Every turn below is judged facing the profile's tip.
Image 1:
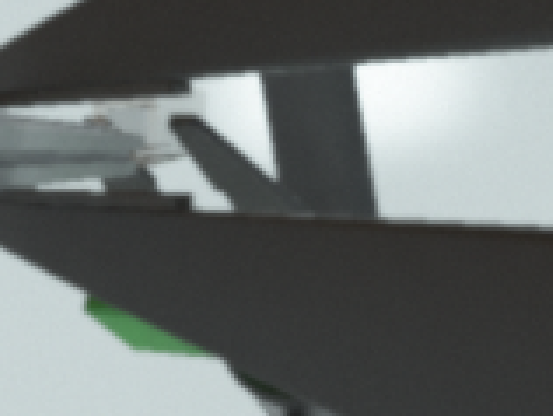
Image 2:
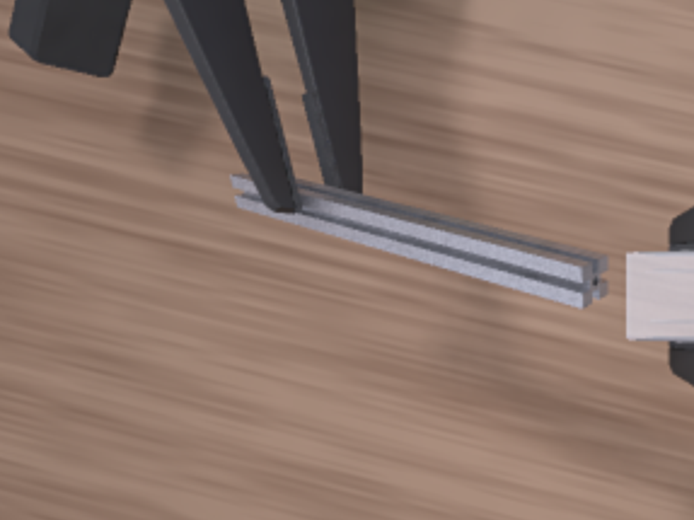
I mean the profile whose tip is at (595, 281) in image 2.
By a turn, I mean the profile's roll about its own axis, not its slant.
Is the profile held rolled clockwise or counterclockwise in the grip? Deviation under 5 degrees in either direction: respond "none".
Counterclockwise
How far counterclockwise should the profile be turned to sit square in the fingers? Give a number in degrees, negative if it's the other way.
-20
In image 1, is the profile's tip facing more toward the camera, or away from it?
Away
